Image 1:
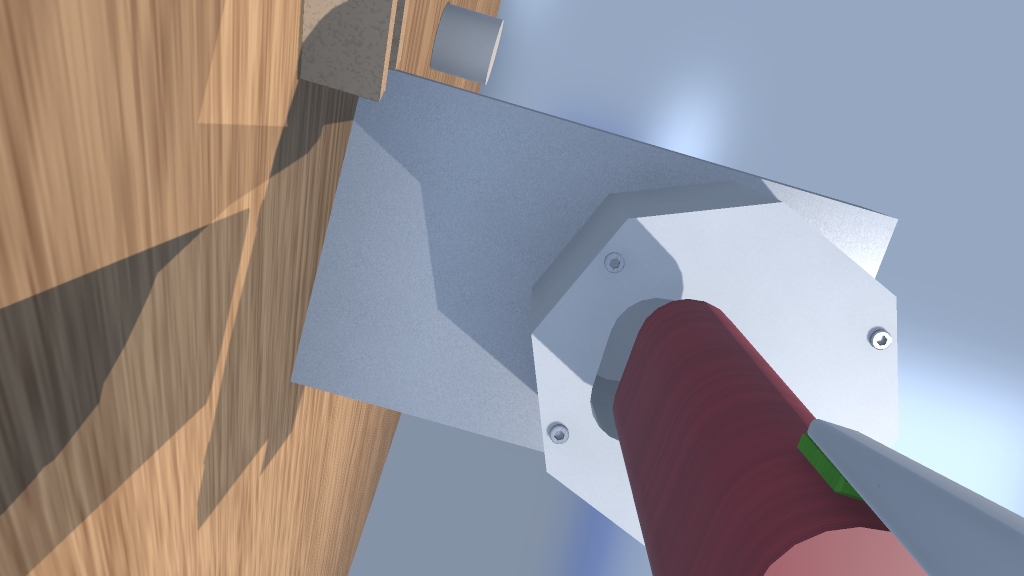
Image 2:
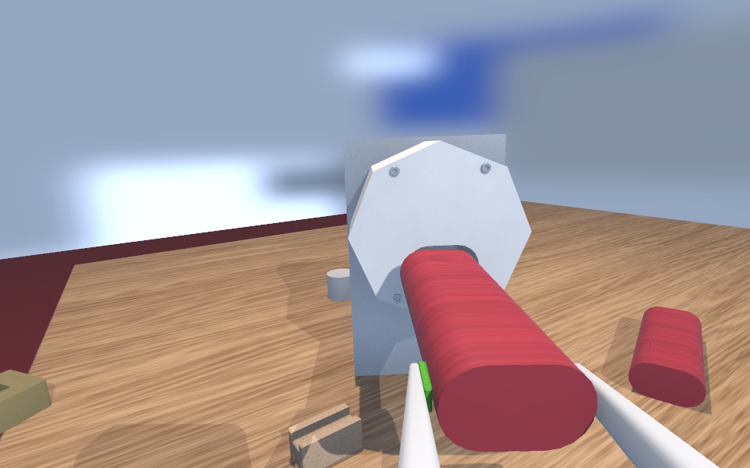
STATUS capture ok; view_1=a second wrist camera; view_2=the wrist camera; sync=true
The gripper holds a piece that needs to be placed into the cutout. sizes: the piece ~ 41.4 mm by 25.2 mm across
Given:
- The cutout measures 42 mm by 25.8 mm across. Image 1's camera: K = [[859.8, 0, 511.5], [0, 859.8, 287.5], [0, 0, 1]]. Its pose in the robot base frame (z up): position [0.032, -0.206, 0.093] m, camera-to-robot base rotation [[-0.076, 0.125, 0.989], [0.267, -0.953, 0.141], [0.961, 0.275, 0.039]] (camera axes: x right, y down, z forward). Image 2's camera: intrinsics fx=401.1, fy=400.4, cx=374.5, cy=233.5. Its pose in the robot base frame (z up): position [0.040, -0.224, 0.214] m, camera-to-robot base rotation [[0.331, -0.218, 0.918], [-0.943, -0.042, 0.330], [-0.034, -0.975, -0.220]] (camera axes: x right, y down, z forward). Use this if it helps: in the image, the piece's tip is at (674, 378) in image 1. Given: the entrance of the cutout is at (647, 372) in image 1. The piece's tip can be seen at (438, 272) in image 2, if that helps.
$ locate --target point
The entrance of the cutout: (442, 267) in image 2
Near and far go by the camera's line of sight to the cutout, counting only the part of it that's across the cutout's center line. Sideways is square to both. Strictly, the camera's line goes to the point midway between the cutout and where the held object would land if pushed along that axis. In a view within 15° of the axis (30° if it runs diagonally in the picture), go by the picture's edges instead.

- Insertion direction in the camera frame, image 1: [0.02, -0.22, 0.97]
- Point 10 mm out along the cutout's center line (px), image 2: (446, 272)
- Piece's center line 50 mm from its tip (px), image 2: (460, 310)
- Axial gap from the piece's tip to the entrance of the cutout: 18.0 mm
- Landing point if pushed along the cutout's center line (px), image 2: (433, 262)
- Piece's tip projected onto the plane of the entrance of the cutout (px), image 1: (663, 356)
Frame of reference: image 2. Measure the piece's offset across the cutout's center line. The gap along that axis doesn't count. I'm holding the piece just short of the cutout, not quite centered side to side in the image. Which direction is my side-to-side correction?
Rightward.
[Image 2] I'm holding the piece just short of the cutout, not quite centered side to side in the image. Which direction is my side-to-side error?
Leftward.
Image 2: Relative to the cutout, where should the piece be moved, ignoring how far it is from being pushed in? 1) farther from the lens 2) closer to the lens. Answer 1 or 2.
1
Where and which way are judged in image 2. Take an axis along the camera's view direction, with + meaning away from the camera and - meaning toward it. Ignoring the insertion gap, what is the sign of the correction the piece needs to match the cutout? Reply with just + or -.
+
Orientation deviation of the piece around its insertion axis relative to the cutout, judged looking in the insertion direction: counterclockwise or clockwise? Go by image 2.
clockwise
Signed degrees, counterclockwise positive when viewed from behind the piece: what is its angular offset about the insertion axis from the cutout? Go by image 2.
-2
